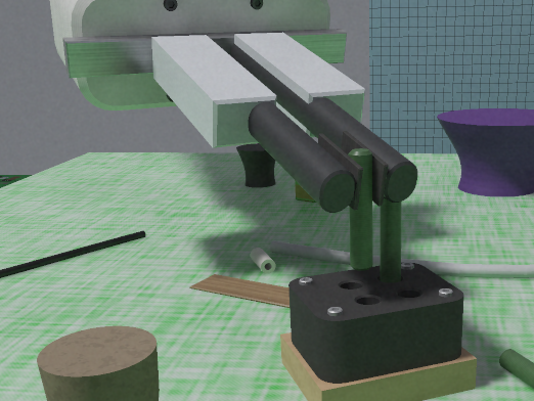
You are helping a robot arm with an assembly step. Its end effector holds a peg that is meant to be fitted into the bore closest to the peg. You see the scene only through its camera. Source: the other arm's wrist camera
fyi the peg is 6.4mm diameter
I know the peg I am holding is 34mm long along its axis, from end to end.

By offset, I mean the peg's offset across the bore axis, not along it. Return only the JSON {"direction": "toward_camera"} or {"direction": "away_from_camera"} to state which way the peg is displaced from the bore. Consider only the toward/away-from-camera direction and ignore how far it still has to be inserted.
{"direction": "away_from_camera"}

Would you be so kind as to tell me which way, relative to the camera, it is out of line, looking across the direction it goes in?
Away from the camera

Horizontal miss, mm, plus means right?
-1.8 mm

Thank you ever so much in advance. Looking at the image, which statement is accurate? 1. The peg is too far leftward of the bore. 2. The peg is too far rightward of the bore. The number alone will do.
1

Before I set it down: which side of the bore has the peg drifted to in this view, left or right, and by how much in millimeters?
Left, 1.8 millimeters
